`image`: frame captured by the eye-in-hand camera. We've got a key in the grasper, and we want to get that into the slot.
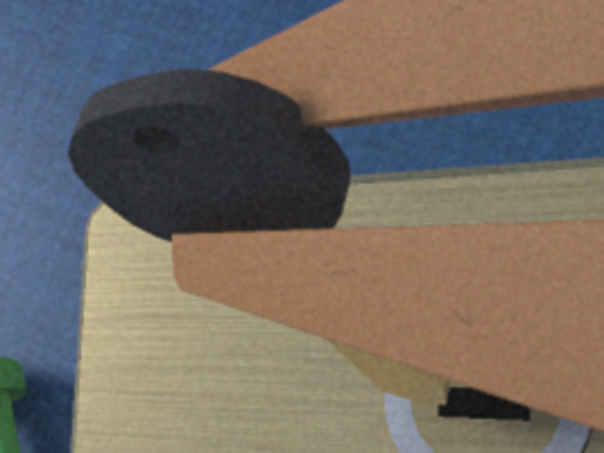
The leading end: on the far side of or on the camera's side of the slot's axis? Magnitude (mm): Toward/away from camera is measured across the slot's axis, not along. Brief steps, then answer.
Leading end at x=436, y=393, slot at x=483, y=403
Gap along the axis ≈ 4.4 mm
Pushed straight in, it lands at x=450, y=398
Its miss has a component of 32.5 px away from the camera
Scale that way ≈ 10.57 px/mm
Offset = 32.5 / 10.57 = 3.1 mm
So: Far side, 3.1 mm

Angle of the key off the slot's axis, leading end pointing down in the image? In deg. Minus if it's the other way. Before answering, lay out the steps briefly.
Leading end at x=436, y=393
50 mm back along its center line: x=145, y=108
If it were straight, that would be at x=222, y=313
The difference has a component of 174.2 px up in the image
At about 12.54 px/mm, that's 174.2 / 12.54 = 13.9 mm
Its tail end leans asin(13.9 / 50) = 16° that way, so its leading end points down in the image
So: 16

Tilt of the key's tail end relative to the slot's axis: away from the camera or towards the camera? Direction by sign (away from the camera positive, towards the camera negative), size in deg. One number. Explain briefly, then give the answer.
Leading end at x=436, y=393
50 mm back along its center line: x=145, y=108
If it were straight, that would be at x=222, y=313
The difference has a component of 177.1 px away from the camera
At about 11.37 px/mm, that's 177.1 / 11.37 = 15.6 mm
Its tail end leans asin(15.6 / 50) = 18° that way, so its leading end points towards the camera
So: 18
